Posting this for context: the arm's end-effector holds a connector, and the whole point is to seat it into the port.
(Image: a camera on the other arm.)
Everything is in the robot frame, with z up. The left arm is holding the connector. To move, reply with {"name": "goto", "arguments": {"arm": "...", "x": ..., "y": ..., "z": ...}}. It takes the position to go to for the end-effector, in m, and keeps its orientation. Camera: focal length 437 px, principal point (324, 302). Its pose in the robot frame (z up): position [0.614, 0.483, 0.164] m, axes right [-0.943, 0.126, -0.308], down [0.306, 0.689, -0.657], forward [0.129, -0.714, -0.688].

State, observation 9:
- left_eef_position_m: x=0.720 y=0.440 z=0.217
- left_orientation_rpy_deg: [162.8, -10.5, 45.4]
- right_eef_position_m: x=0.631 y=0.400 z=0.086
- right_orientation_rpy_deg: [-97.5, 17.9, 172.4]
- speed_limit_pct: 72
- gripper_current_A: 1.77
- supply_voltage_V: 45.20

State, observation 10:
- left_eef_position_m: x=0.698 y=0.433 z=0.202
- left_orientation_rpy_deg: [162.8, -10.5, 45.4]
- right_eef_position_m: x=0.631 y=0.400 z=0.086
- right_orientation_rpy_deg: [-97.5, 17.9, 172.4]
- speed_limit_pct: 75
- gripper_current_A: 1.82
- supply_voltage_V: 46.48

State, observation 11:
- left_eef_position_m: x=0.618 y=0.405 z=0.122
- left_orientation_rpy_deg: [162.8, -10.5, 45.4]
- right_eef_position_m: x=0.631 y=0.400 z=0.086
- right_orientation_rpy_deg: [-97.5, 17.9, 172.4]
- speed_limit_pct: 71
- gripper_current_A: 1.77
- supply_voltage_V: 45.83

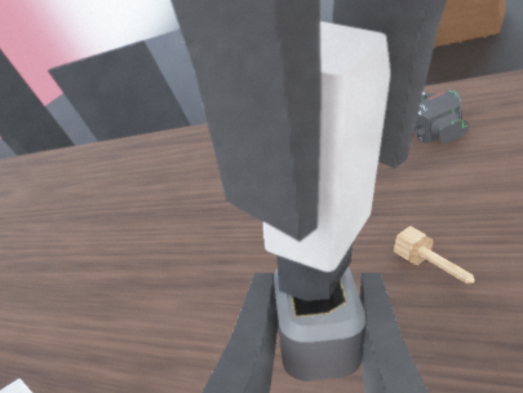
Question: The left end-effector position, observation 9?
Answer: x=0.720 y=0.440 z=0.217
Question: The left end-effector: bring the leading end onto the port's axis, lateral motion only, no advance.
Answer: {"name": "goto", "arguments": {"arm": "left", "x": 0.619, "y": 0.407, "z": 0.122}}
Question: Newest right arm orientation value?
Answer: [-97.5, 17.9, 172.4]
